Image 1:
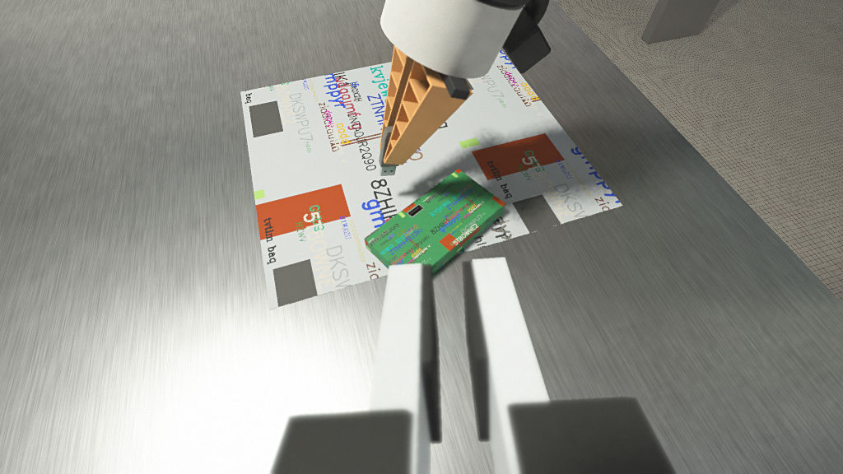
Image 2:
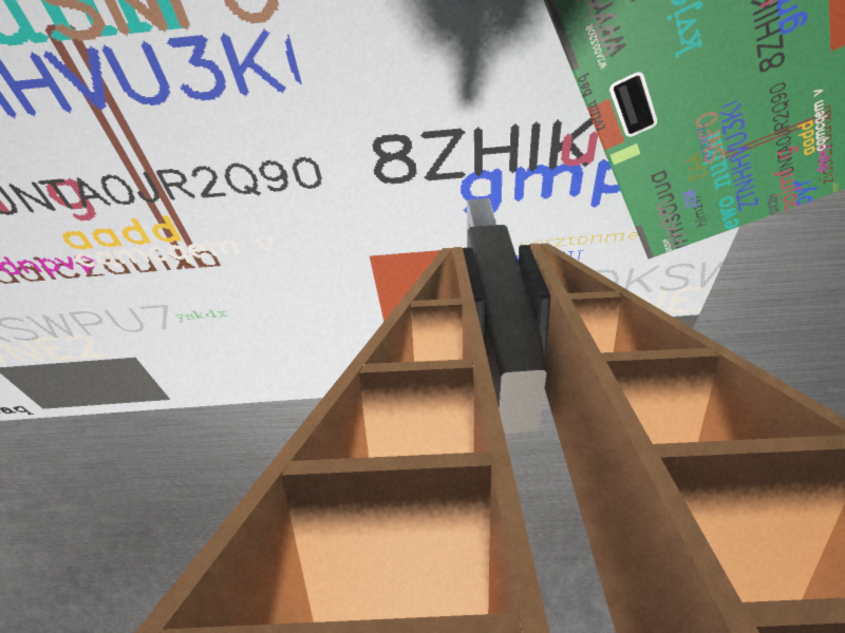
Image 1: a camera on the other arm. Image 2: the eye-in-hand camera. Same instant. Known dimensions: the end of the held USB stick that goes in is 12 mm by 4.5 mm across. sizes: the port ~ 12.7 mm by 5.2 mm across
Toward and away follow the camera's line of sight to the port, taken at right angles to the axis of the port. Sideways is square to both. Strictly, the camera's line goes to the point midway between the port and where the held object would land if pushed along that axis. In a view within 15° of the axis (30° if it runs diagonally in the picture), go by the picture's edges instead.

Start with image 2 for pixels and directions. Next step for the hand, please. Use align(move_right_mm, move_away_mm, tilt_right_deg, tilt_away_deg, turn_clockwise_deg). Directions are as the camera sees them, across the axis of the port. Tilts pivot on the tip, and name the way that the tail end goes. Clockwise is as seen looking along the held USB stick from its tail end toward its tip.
align(34.9, -4.2, -6, 10, -28)
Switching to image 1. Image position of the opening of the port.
[415, 210]
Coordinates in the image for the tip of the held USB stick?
[387, 173]
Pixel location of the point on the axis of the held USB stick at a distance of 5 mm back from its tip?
[387, 169]
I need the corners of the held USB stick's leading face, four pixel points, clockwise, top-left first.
[379, 172], [393, 171], [394, 175], [380, 176]
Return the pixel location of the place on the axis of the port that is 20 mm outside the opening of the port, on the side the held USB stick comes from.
[415, 195]
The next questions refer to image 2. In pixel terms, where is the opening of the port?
[634, 105]
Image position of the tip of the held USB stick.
[477, 224]
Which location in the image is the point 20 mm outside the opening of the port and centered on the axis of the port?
[662, 171]
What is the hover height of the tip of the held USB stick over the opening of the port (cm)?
1.53
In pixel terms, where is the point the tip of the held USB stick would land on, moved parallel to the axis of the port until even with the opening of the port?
[471, 175]
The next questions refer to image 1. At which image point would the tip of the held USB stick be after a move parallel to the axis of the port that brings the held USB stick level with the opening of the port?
[388, 186]
